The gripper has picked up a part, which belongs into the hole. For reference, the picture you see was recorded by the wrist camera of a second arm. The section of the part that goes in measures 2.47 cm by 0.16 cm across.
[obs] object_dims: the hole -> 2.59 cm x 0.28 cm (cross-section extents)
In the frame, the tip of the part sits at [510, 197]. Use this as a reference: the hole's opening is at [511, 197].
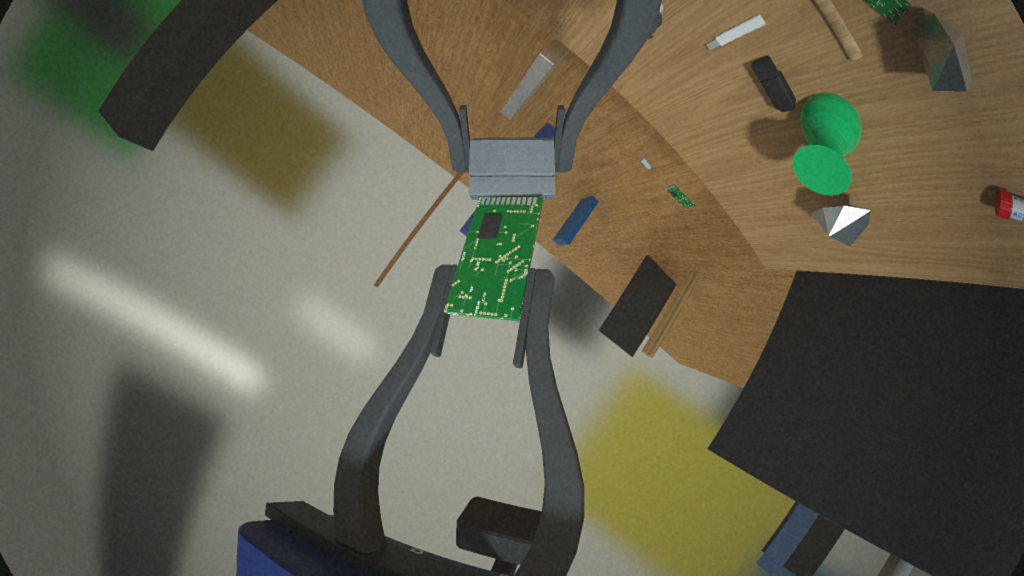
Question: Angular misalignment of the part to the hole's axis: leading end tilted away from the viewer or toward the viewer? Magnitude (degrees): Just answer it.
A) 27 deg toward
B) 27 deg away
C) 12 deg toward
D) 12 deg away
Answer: B

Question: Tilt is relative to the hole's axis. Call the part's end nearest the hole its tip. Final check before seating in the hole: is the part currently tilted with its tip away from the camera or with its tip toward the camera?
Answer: It is tilted with its tip 27° away from the camera.

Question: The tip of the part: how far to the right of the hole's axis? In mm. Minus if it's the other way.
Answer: -0.4

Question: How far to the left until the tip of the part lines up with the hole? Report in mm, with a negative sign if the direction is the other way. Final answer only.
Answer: -0.4

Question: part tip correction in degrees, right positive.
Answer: -11

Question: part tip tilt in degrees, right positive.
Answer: 11

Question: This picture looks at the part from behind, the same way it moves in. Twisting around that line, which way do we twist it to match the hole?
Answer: Clockwise.

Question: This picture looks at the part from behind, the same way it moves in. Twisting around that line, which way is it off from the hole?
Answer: Counterclockwise.

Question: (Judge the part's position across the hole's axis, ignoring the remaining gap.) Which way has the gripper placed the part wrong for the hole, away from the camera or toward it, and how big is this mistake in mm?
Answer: Toward the camera, 4.0 mm.

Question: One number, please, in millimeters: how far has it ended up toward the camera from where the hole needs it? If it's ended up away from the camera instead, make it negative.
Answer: +4.0 mm
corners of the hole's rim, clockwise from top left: [478, 196], [545, 196], [545, 198], [478, 198]
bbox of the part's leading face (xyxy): [479, 196, 543, 199]
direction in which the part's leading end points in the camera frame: [0.19, -0.88, 0.44]
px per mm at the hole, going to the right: 2.6
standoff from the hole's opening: 1.2 mm
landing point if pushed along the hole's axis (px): [510, 194]
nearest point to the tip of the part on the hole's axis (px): [511, 200]
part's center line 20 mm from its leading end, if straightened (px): [510, 250]
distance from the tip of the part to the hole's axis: 4.0 mm
